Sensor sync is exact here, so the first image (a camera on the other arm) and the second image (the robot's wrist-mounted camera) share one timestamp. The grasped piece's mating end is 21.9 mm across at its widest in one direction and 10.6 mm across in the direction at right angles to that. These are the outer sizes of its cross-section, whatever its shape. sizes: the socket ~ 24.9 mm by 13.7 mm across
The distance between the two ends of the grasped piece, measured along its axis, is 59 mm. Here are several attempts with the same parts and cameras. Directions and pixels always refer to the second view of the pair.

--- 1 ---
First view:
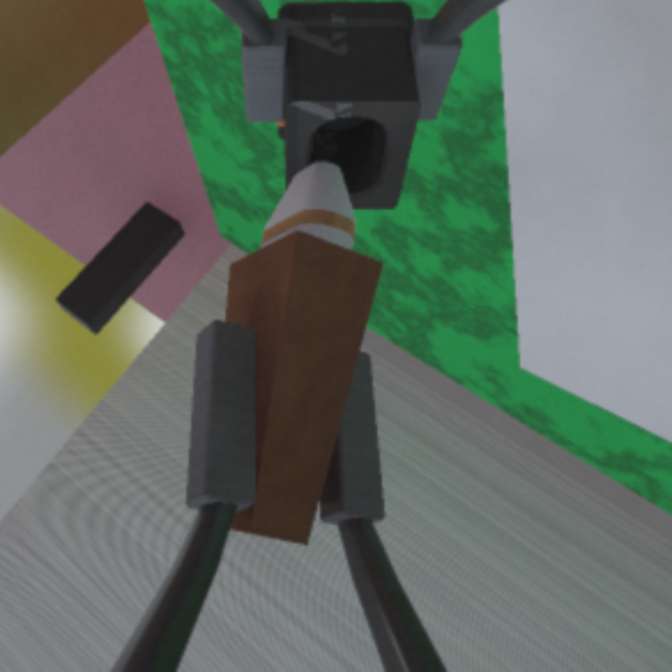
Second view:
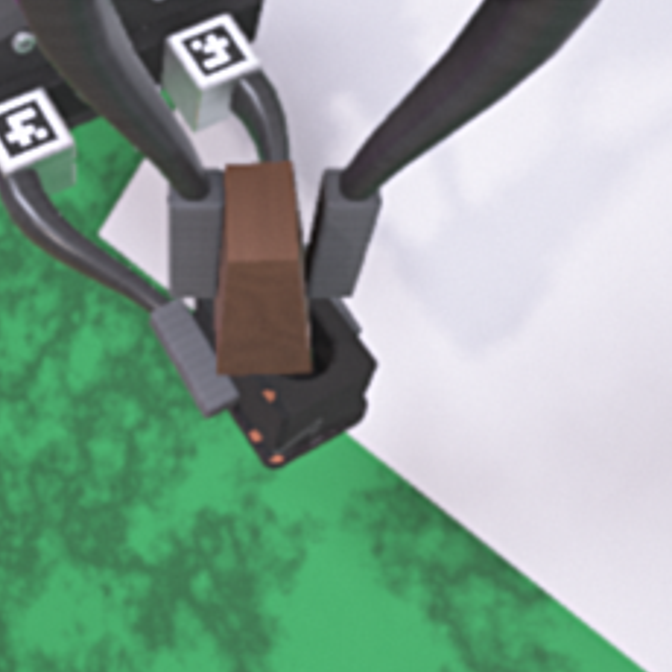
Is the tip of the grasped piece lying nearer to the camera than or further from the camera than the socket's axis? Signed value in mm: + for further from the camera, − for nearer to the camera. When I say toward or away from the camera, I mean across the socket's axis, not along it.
-4

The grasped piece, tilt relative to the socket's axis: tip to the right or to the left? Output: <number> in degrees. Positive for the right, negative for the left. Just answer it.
2

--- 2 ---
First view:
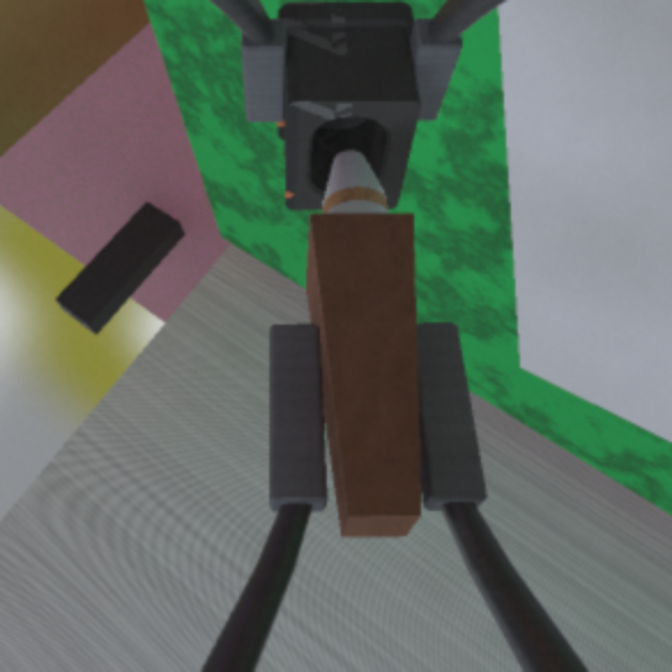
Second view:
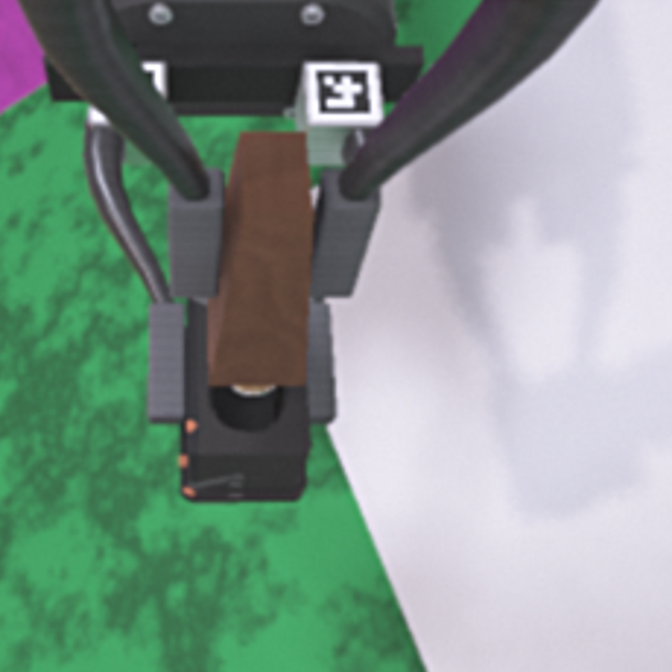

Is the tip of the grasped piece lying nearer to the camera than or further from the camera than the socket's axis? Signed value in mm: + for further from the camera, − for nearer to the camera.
0

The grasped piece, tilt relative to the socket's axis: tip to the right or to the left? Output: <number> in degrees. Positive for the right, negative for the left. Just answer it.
0

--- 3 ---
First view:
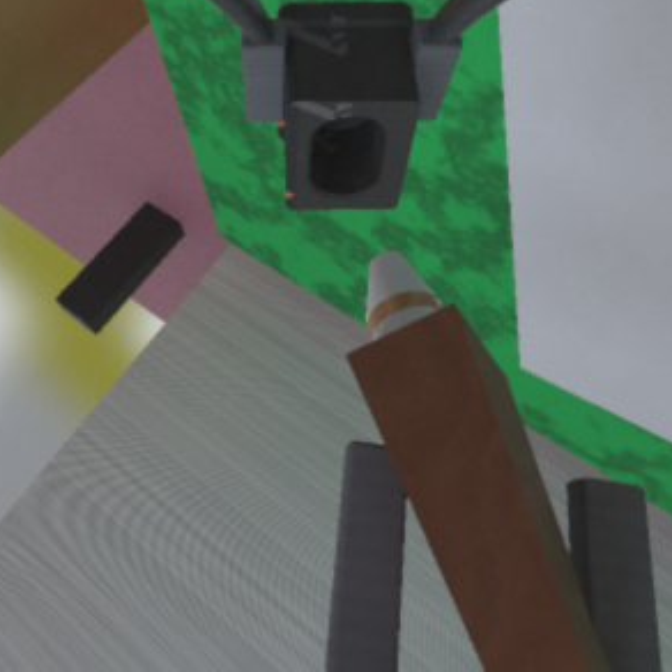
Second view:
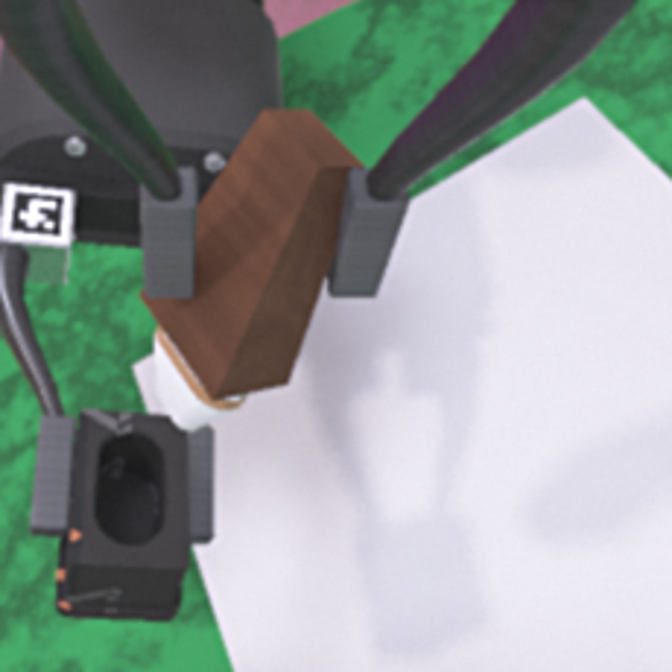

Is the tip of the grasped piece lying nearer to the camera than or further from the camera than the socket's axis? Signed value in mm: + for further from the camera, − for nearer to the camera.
4

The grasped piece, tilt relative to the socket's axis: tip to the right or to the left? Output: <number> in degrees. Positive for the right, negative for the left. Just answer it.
-8

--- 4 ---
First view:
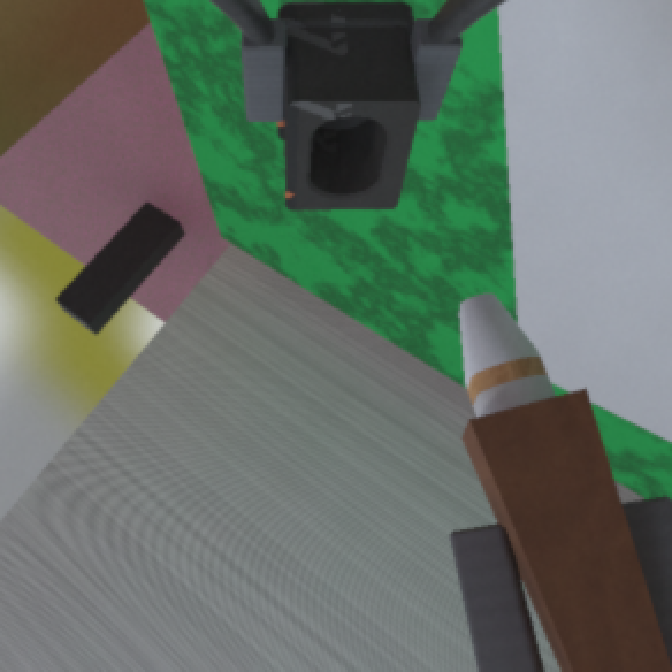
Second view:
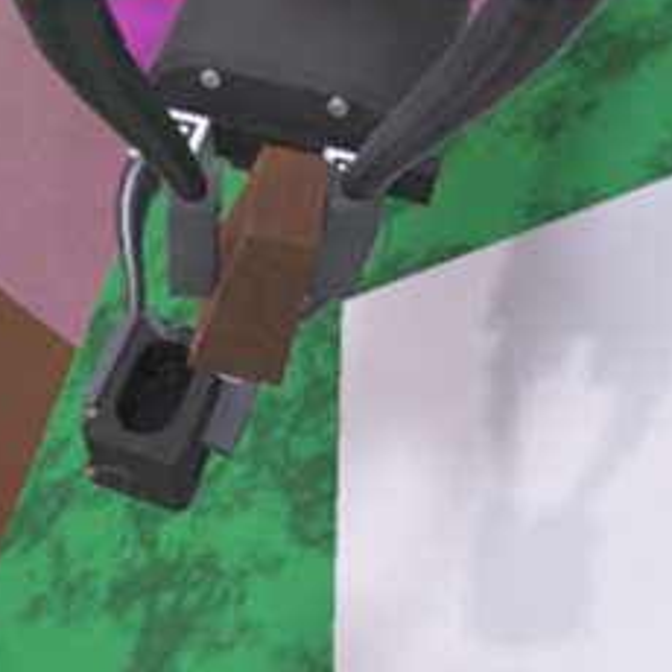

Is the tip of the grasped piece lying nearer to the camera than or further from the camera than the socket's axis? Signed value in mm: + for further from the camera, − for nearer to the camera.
-9

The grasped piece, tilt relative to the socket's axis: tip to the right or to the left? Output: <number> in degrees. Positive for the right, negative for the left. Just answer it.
-7
